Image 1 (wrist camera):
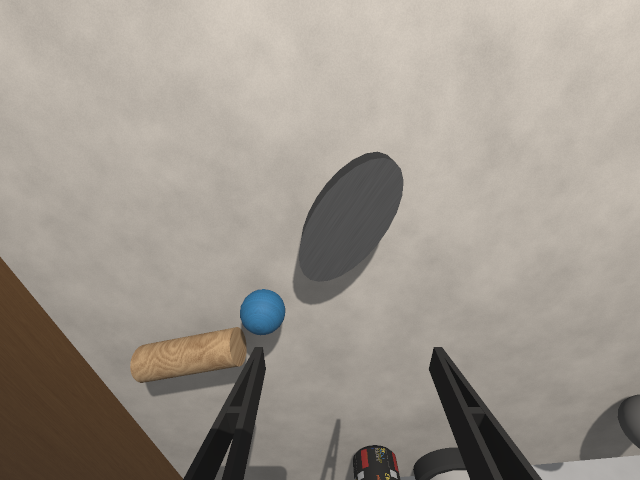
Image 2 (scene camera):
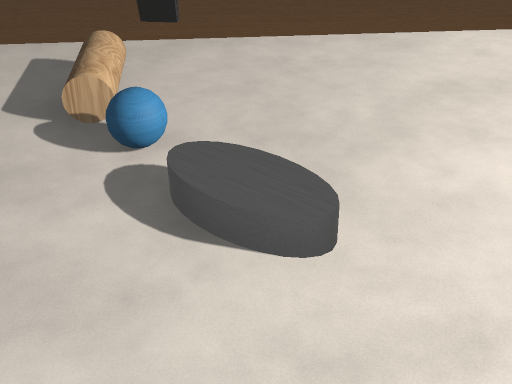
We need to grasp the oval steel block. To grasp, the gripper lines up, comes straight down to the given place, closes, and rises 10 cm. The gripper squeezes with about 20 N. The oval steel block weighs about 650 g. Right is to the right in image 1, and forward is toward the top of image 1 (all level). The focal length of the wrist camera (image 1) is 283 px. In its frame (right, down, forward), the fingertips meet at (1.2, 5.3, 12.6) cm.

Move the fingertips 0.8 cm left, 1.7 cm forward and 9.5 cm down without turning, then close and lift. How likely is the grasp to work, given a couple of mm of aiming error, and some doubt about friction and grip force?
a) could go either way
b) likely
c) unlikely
c
